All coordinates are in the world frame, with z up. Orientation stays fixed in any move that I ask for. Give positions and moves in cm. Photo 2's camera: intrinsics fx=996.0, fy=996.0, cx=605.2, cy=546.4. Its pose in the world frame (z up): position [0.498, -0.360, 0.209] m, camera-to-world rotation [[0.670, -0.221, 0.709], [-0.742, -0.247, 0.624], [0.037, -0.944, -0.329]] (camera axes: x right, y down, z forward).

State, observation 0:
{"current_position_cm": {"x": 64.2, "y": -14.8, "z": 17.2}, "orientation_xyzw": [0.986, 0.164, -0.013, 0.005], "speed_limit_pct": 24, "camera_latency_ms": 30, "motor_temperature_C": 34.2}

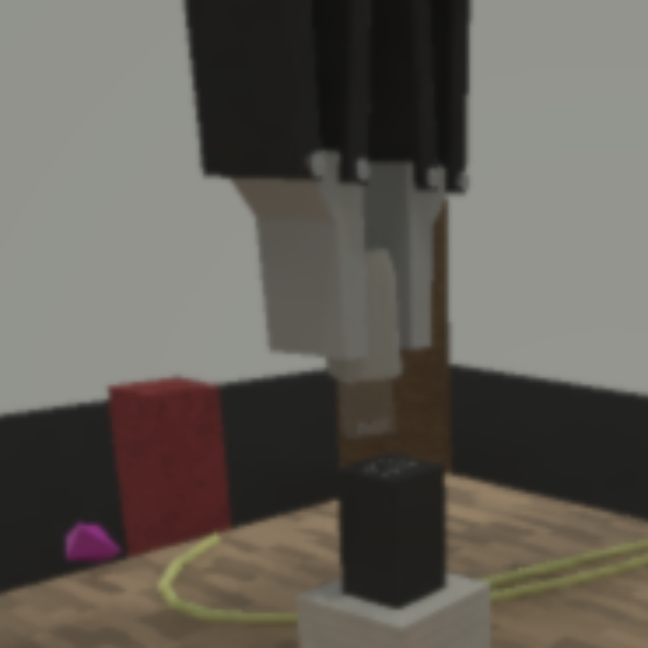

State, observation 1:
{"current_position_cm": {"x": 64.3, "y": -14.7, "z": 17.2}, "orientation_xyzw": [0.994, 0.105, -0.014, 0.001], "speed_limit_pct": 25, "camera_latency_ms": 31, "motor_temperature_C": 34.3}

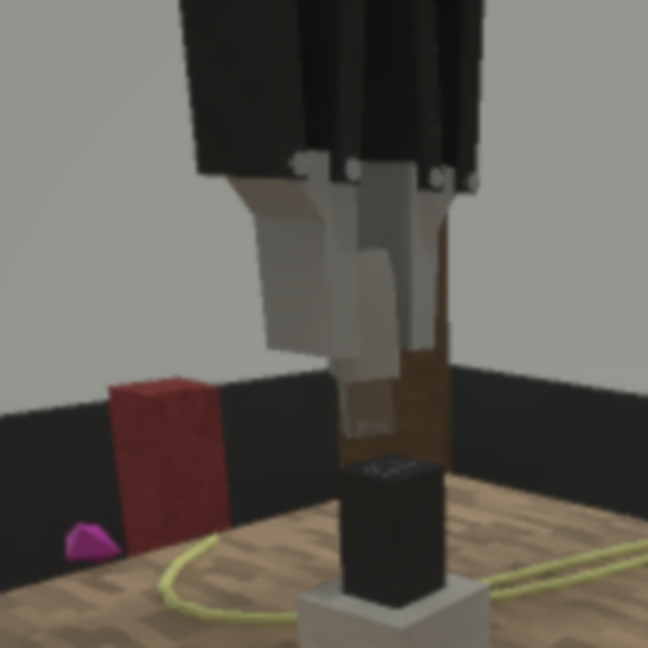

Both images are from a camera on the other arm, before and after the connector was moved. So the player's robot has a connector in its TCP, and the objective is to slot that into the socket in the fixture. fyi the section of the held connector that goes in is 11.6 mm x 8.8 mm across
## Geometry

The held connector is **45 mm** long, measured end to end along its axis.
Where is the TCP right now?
{"x": 64.3, "y": -14.7, "z": 17.2}
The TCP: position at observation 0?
{"x": 64.2, "y": -14.8, "z": 17.2}
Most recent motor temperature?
34.3 C
